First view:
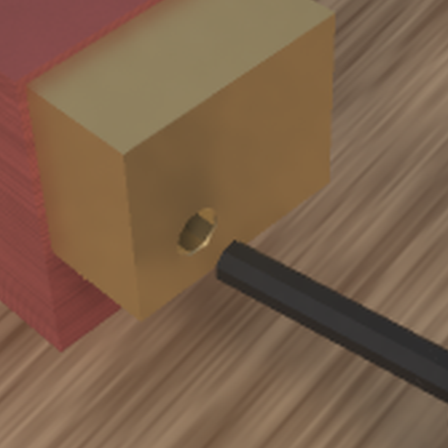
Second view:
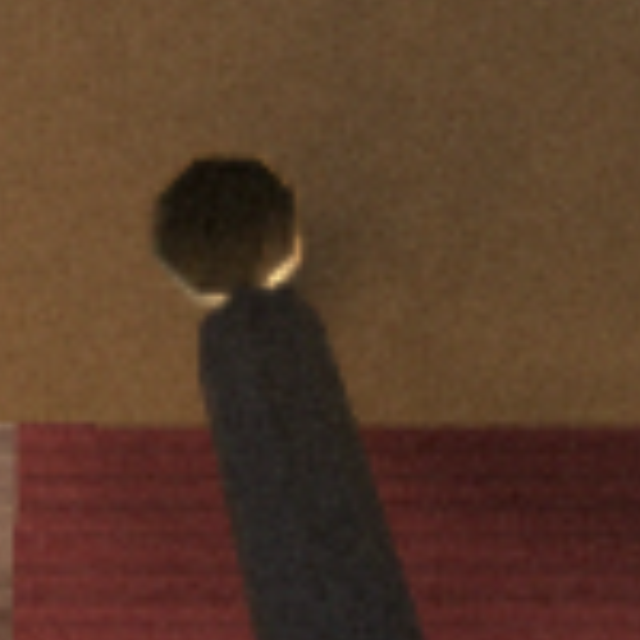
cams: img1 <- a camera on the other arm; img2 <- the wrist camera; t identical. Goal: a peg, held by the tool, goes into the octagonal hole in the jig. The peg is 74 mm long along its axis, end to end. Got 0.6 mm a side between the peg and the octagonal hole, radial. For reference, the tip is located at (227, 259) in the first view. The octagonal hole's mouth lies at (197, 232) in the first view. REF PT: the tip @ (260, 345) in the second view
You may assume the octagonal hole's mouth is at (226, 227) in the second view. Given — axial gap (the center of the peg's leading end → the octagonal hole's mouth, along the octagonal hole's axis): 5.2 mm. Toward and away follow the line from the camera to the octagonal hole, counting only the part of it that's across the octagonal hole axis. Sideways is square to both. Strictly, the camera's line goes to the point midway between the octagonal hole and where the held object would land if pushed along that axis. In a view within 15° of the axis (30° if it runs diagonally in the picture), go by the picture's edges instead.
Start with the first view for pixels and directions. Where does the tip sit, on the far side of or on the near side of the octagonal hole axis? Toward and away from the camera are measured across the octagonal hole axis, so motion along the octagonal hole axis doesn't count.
far side
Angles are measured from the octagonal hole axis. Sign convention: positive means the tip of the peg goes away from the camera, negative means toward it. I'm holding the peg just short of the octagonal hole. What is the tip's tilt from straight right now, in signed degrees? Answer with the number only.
-7
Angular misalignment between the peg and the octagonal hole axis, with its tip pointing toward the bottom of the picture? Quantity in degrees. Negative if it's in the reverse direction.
7
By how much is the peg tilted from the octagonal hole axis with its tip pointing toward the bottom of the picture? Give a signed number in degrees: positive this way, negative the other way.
7
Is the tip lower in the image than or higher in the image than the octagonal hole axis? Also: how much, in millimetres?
1 mm lower
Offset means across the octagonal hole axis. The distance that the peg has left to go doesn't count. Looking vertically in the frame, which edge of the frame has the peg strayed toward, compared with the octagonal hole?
The bottom edge
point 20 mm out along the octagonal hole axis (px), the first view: (273, 287)
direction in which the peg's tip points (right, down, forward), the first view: [-0.79, -0.43, 0.44]
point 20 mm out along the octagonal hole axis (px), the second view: (201, 341)
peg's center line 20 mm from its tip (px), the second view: (297, 485)
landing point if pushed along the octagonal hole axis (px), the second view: (265, 315)
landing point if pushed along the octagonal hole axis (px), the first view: (208, 245)
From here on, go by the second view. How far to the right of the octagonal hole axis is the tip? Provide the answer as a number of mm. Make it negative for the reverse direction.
4
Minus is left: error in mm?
4 mm
